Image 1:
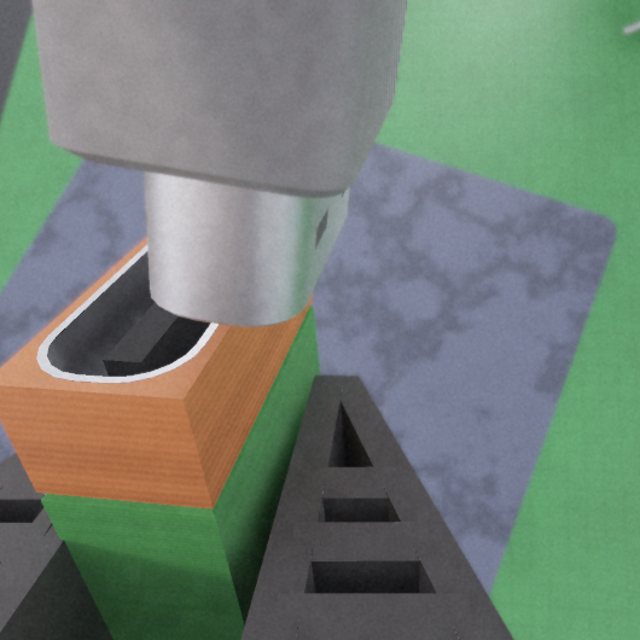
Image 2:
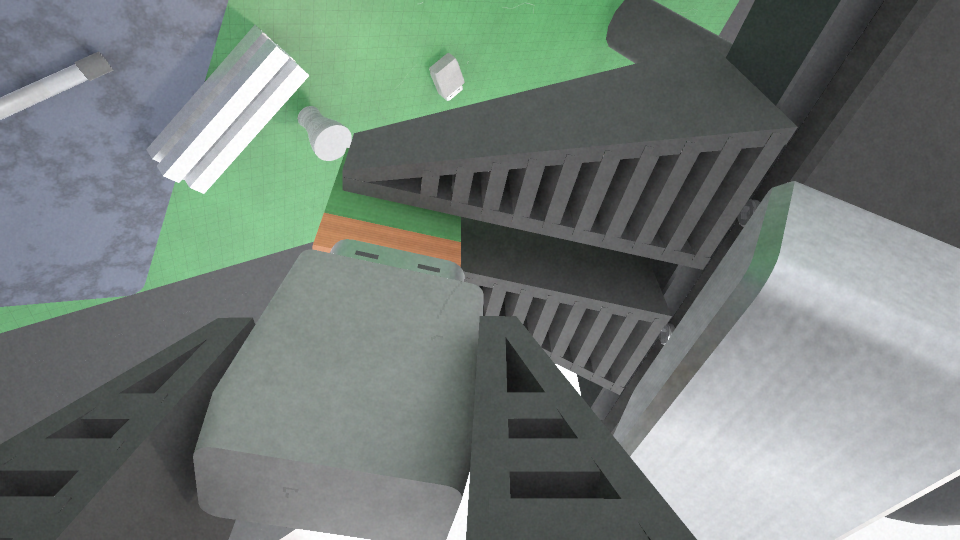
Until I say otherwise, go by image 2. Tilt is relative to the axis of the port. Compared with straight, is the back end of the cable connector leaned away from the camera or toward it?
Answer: Toward the camera

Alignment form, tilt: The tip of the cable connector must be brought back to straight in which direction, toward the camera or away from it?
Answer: The tip must be brought back 9° toward the camera.

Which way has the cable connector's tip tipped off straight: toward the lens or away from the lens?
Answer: Away from the lens, by 9°.

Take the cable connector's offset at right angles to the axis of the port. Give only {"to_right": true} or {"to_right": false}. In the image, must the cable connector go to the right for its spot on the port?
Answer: {"to_right": false}

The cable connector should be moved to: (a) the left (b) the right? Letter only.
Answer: a

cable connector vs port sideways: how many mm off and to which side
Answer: 1.9 mm, right

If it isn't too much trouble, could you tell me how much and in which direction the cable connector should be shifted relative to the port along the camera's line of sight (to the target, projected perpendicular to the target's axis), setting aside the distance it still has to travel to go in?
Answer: 6.9 mm away from the camera

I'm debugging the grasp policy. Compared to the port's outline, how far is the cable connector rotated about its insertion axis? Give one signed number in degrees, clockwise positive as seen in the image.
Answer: -3°

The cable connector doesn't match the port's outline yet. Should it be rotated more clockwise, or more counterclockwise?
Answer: It should be rotated more clockwise.

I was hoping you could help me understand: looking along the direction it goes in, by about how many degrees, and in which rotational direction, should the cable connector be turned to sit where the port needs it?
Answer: 3° clockwise

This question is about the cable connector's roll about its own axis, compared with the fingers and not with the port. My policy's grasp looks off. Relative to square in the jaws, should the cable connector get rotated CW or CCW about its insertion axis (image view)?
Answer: CCW

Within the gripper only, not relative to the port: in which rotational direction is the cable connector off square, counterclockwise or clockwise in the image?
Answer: Clockwise

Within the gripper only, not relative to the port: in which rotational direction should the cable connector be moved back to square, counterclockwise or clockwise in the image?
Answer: Counterclockwise

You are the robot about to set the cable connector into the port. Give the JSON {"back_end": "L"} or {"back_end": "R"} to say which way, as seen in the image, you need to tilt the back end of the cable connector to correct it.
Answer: {"back_end": "R"}
